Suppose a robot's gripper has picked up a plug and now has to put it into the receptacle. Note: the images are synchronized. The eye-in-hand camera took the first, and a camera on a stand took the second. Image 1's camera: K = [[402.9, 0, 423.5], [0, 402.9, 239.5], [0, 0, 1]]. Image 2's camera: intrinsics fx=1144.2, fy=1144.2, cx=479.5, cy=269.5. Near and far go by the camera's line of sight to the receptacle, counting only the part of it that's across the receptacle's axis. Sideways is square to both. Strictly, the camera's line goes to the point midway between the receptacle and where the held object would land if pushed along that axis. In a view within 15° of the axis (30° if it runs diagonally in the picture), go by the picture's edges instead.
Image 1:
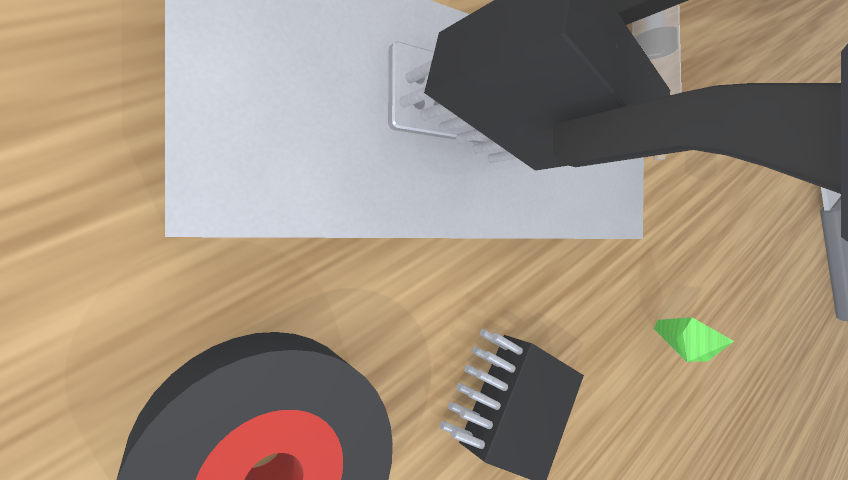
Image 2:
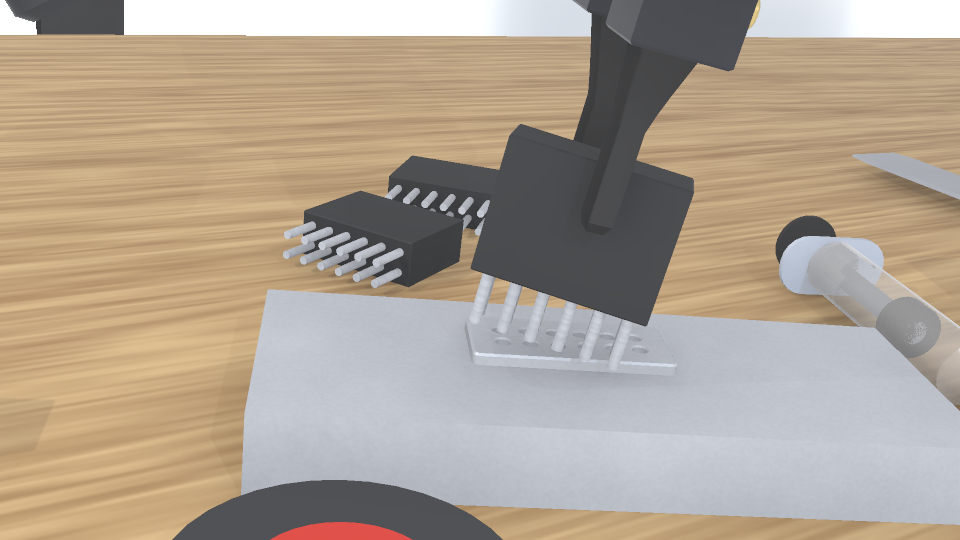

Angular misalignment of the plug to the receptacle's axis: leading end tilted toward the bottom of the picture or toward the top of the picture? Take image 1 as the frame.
Up
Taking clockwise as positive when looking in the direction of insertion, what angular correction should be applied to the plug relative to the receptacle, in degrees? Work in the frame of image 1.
-17°
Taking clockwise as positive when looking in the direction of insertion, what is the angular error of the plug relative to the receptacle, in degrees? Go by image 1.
17°
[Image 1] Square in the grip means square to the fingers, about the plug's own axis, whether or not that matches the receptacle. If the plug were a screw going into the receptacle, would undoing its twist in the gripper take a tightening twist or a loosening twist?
It would take a loosening twist of 17 degrees.
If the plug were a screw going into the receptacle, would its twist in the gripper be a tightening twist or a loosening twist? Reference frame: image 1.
It would be a tightening twist of 17 degrees.
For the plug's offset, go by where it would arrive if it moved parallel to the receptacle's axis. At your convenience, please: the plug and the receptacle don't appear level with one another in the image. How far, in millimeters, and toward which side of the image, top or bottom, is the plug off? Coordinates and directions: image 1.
Toward the bottom, 2.8 mm
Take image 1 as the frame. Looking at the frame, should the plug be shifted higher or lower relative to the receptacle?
Higher
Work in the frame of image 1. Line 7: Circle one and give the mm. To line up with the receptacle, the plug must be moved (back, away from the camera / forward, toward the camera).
Back, away from the camera, 8.2 mm
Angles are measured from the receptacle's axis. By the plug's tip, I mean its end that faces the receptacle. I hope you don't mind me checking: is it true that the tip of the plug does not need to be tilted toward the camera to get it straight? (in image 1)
Yes
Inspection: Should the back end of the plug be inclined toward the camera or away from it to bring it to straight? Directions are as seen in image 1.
The back end should be inclined 9° toward the camera.
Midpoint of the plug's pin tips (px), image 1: x=453, y=122
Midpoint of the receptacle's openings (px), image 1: x=470, y=99
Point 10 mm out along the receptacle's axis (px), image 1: x=501, y=85
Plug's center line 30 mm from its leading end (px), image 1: x=595, y=76
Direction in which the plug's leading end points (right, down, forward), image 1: [-0.65, 0.00, 0.76]
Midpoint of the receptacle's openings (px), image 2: x=569, y=339
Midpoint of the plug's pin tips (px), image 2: x=544, y=339
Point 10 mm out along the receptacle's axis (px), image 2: x=577, y=289
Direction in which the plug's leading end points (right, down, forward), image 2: [-0.27, 0.91, 0.31]
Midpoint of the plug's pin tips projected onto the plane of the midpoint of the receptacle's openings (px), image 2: x=542, y=352
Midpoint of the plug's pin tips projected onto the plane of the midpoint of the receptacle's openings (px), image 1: x=447, y=124
